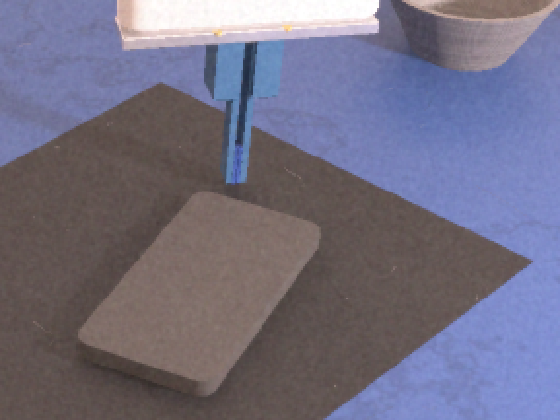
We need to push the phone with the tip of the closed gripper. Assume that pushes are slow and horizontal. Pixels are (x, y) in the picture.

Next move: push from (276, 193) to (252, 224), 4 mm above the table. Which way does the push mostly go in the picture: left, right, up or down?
down

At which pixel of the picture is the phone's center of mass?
(203, 287)

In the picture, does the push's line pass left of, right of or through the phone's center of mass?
Through it

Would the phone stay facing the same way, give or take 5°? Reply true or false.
true
